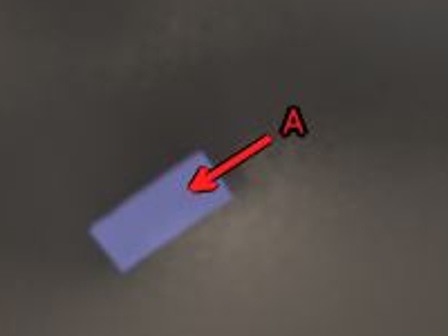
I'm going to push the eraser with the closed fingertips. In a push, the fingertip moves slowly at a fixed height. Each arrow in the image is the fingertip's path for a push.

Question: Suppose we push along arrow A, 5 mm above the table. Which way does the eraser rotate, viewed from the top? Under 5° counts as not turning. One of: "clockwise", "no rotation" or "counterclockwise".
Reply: no rotation
